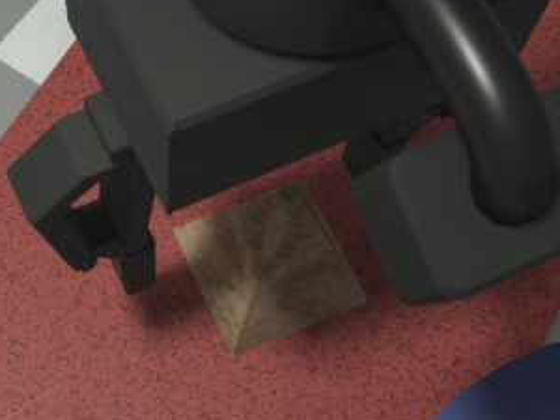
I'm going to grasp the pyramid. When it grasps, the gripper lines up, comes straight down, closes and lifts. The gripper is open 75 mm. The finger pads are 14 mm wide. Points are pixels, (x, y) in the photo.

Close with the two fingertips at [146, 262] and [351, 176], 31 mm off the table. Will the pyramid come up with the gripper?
Yes
